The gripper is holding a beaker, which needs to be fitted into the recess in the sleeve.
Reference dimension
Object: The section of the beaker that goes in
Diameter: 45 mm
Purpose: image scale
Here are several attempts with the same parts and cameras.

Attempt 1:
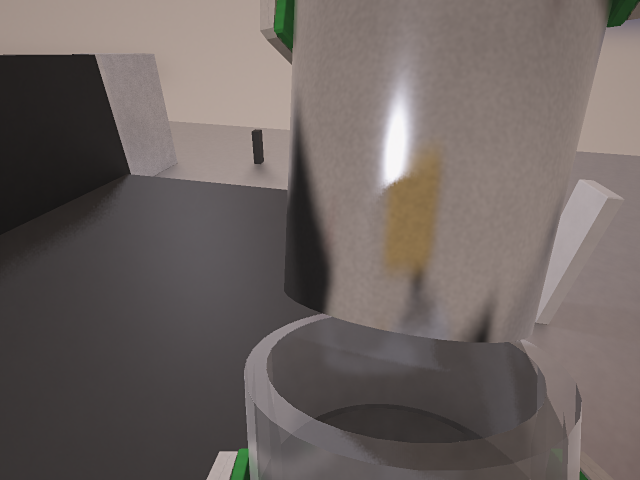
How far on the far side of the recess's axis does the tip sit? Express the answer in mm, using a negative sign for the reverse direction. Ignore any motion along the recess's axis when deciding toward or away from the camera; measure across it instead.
-2

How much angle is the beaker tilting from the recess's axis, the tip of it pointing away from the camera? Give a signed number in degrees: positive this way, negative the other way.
-5

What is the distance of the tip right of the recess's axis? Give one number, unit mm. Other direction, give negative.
1
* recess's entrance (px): [392, 351]
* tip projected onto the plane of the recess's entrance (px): [397, 356]
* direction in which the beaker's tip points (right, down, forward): [-0.12, 0.99, 0.03]
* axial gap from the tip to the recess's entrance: 12 mm

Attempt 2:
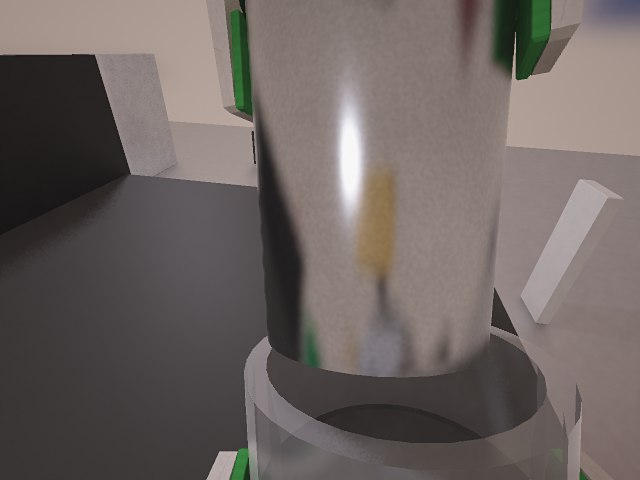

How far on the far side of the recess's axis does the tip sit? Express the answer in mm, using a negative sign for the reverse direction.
2

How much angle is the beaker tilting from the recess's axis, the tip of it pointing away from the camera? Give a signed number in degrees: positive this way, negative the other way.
-6

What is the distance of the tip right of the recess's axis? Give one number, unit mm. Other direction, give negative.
-4
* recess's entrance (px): [392, 351]
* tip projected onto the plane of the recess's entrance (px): [372, 346]
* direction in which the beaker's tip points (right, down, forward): [-0.01, 1.00, -0.03]
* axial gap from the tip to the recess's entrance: 3 mm

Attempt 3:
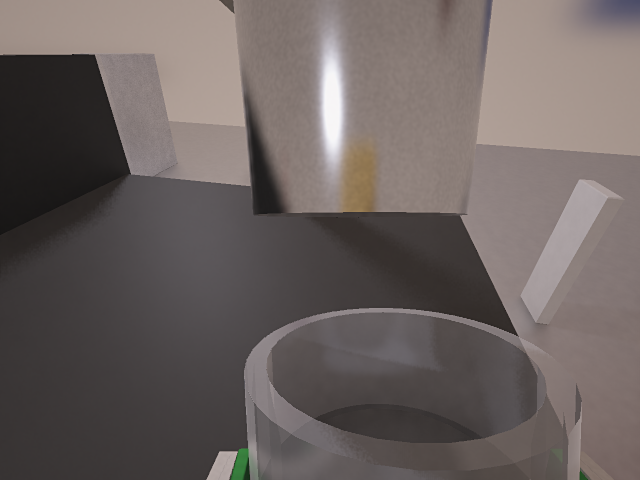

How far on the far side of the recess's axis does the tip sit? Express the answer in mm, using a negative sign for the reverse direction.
5

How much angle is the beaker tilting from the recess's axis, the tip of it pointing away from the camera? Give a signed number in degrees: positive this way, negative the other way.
-2

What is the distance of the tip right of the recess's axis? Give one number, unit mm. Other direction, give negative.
-7
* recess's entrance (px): [392, 351]
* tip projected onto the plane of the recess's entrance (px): [359, 340]
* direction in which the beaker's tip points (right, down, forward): [0.00, 1.00, 0.06]
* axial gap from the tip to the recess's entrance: 29 mm

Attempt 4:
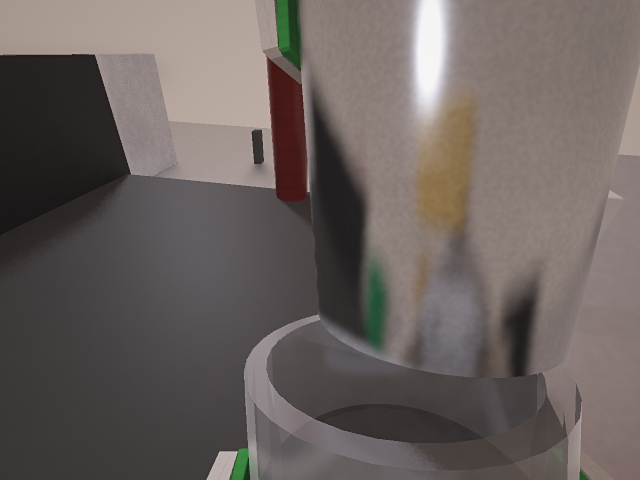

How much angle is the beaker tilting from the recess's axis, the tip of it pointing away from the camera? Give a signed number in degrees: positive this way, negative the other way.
2

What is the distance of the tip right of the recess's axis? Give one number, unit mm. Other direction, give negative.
7
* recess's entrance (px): [392, 351]
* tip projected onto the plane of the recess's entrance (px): [429, 353]
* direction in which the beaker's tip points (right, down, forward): [-0.01, 0.99, 0.13]
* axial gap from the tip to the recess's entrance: 8 mm

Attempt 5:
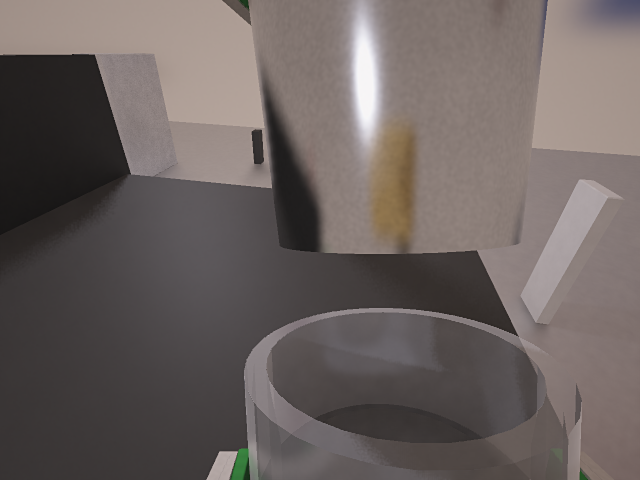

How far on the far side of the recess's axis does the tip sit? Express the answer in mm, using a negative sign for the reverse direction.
0

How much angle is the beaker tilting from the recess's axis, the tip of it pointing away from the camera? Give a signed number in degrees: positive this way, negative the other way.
0

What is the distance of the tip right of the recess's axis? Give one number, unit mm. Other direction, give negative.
0
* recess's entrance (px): [392, 351]
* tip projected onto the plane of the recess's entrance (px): [392, 351]
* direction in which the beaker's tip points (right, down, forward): [0.04, 1.00, 0.08]
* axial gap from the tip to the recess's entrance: 24 mm

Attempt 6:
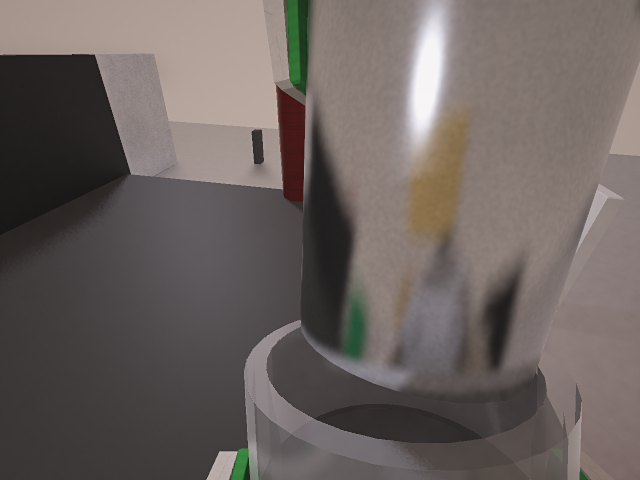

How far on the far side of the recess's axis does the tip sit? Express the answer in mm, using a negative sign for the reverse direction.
2

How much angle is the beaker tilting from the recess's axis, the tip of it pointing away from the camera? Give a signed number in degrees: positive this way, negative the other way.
1

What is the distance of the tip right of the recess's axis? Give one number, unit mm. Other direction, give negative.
3
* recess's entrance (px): [392, 351]
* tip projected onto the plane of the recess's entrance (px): [406, 349]
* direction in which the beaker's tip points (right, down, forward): [-0.11, 0.98, 0.13]
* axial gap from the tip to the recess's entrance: 4 mm
